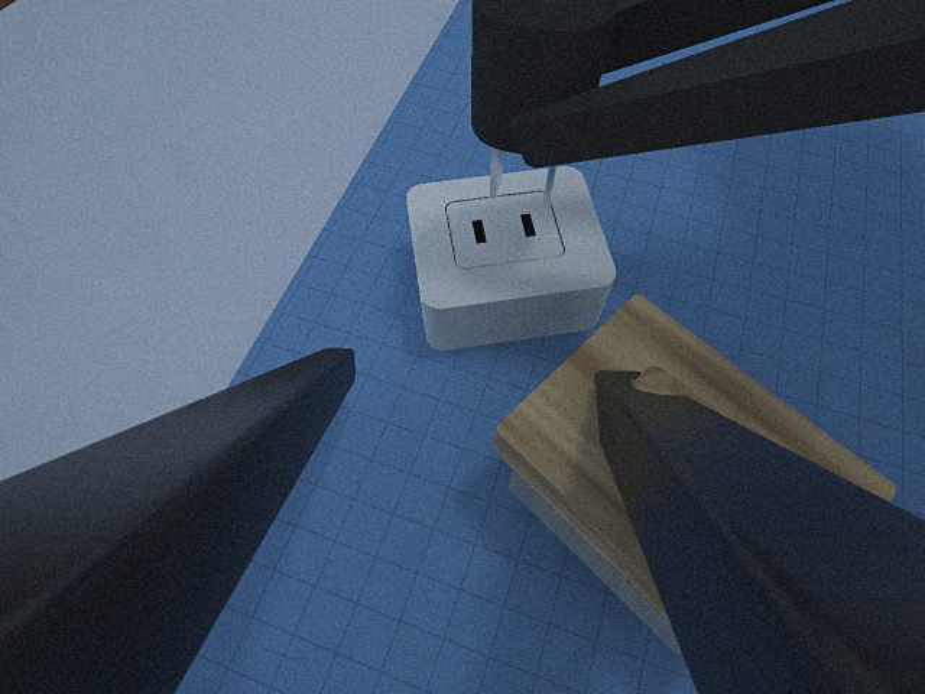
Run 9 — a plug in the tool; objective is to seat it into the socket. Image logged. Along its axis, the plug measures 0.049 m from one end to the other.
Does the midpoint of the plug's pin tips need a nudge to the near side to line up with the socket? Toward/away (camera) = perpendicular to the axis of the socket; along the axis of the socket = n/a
Yes
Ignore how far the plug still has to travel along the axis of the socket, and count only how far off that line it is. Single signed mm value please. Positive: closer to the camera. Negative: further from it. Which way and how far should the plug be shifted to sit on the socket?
1.5
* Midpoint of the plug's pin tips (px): (521, 194)
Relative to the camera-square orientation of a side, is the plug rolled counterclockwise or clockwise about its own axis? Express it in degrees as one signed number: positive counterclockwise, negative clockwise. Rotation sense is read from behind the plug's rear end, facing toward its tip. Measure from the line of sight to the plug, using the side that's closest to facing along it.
-7
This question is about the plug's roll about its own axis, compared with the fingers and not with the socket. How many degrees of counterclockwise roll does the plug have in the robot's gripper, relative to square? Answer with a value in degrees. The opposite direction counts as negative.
-12
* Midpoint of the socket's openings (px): (503, 228)
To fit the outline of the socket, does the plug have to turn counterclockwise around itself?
Yes
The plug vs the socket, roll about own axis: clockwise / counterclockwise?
Clockwise
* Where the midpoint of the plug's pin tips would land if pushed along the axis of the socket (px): (517, 224)
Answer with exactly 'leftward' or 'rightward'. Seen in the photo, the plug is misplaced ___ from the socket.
rightward
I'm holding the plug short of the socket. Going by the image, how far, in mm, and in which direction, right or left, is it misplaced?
3.5 mm, right
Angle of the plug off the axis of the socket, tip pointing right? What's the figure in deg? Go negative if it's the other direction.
0
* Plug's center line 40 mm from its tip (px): (539, 34)
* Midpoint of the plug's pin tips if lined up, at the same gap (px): (506, 198)
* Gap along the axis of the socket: 10.9 mm
